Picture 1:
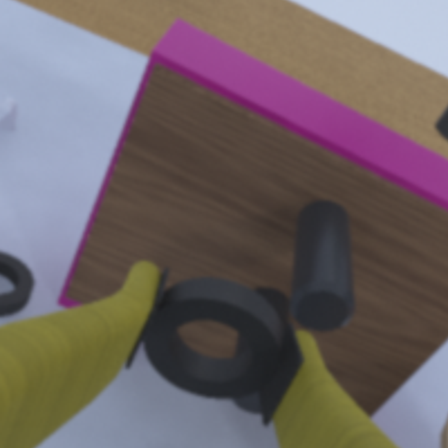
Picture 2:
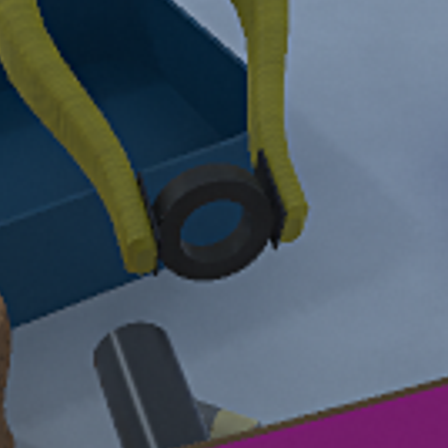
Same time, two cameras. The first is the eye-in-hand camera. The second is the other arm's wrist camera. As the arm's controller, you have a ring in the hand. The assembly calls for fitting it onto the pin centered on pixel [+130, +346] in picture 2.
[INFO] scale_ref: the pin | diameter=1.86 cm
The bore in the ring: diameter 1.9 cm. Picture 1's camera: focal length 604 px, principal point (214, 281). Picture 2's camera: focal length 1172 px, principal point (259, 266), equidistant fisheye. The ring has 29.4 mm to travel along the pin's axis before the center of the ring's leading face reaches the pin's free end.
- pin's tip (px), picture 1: (322, 311)
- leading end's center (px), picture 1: (216, 329)
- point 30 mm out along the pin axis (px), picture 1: (321, 388)
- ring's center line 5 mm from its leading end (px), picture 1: (212, 344)
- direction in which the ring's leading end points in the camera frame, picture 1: [0.17, -0.61, 0.77]
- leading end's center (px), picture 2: (216, 232)
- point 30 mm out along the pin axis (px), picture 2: (100, 265)
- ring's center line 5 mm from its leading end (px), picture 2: (210, 220)
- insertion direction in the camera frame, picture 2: [0.32, 0.62, -0.71]
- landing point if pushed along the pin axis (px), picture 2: (253, 308)
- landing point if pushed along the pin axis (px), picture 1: (231, 259)

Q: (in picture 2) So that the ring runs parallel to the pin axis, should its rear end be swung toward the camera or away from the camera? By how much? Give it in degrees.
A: toward, 3°

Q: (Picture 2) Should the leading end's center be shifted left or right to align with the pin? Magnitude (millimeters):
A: left, 30.0 mm

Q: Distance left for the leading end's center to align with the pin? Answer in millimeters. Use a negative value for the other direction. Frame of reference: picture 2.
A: 30.0

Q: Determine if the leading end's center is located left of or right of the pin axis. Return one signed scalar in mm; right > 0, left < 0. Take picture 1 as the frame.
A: -26.5

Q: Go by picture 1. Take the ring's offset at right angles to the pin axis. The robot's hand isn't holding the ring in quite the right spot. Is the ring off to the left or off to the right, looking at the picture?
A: It's off to the left.
